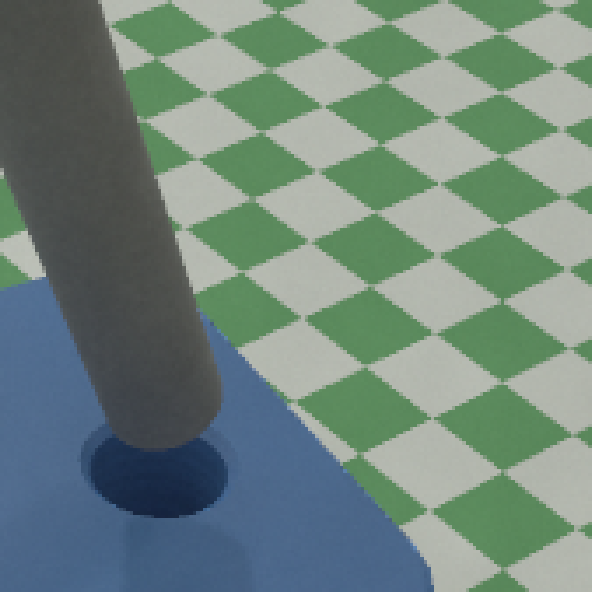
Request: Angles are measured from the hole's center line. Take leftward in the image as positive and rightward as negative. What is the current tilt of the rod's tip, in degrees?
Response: -16°
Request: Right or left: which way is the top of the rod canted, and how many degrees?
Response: Left, 16 degrees
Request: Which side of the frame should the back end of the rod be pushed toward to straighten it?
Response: Right
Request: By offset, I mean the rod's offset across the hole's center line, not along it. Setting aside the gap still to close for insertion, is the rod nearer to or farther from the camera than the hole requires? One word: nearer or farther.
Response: nearer
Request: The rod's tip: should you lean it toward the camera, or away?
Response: toward
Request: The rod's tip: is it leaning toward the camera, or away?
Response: away
